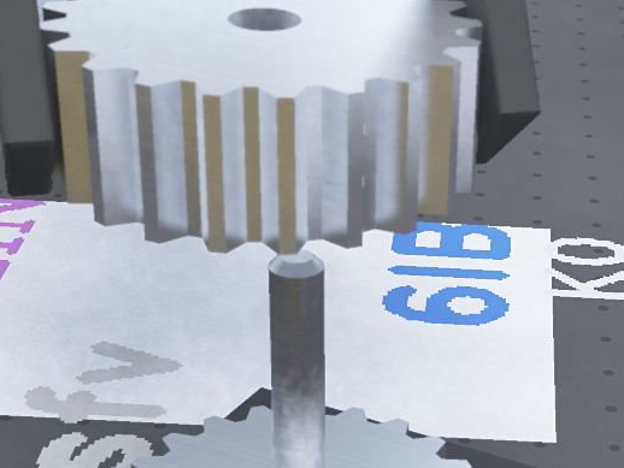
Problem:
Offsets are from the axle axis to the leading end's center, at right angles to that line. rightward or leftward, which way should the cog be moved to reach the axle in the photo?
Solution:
rightward
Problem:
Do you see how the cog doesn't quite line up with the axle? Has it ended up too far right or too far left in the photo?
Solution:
It's ended up too far left.
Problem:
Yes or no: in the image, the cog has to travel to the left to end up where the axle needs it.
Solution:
No
